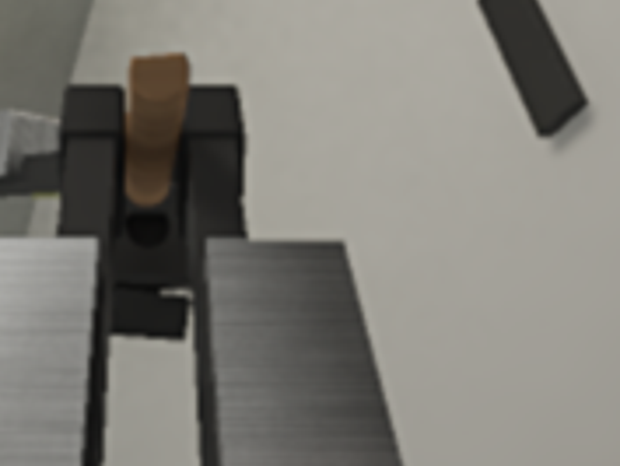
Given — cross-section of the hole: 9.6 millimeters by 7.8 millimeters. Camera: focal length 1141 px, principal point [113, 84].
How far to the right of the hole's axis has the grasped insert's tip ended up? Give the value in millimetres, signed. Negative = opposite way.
0
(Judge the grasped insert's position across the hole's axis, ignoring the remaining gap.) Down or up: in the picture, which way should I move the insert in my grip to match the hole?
down
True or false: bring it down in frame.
True
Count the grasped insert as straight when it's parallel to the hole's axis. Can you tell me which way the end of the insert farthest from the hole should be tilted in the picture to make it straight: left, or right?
Left
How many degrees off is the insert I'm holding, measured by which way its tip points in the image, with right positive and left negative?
-2°
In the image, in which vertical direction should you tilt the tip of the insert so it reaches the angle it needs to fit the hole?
Up
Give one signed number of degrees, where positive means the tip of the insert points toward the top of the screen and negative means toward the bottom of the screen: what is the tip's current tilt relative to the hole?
-2
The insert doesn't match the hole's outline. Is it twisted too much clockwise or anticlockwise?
anticlockwise
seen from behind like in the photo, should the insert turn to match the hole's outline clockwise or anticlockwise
clockwise
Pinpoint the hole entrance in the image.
[147, 225]
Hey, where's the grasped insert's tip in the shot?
[146, 184]
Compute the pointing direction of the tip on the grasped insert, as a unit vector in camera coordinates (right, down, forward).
[0.00, 0.30, 0.95]
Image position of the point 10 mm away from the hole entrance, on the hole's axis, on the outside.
[147, 218]
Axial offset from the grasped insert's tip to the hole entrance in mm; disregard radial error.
Can't tell exactly from nearly end-on: about 19 to 45 mm. A side view would settle it.
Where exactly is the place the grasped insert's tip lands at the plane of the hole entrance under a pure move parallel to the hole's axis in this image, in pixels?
[147, 208]
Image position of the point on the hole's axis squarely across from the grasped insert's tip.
[147, 204]
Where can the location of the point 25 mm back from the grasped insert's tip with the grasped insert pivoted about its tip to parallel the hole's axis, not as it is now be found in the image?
[146, 157]
